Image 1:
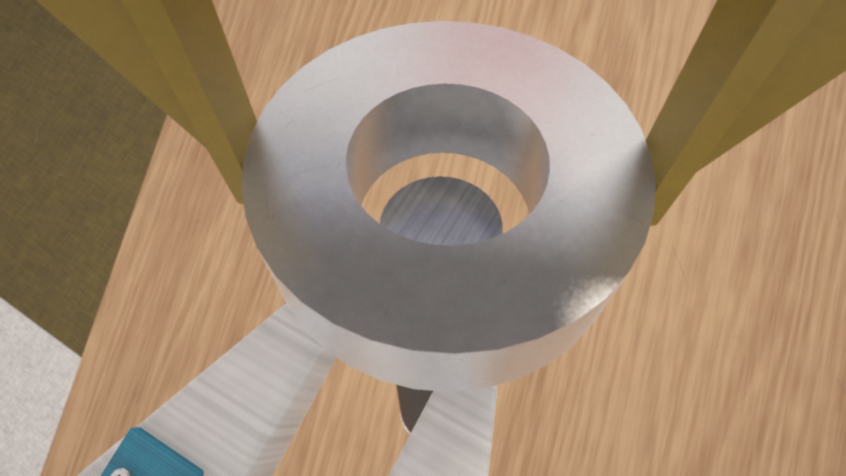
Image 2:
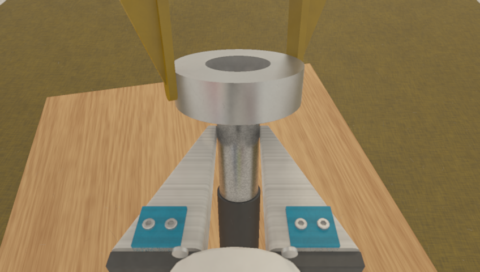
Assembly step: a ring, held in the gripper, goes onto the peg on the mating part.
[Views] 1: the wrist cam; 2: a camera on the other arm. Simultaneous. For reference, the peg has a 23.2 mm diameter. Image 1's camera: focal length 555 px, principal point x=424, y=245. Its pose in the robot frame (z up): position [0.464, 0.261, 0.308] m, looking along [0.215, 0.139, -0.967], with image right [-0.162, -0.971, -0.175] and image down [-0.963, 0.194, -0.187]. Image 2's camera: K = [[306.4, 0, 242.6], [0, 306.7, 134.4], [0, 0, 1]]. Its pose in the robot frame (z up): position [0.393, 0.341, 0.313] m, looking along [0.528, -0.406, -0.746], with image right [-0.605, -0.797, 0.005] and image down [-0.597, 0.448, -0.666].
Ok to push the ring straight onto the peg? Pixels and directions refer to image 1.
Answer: Yes. It's lined up and straight, so slide it straight on.
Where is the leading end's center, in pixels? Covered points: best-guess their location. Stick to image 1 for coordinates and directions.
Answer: x=444, y=220
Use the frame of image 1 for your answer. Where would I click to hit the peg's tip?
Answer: x=441, y=226
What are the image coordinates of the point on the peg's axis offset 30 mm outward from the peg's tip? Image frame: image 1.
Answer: x=446, y=113
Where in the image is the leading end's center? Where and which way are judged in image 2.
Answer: x=238, y=99
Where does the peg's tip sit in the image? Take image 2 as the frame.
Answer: x=238, y=100
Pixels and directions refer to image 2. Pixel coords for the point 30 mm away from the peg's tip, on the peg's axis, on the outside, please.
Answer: x=237, y=40
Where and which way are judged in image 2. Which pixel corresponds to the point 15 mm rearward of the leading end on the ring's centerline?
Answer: x=238, y=70
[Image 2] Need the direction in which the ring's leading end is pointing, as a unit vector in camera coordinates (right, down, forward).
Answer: [0.00, 0.89, 0.45]
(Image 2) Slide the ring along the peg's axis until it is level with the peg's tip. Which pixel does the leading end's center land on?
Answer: x=238, y=100
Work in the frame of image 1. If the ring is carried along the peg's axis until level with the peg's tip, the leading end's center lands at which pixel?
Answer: x=444, y=222
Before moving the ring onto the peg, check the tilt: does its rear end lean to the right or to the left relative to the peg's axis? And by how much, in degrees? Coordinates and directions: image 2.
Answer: 0°
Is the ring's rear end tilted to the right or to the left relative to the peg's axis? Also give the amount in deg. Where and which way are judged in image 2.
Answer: 0°
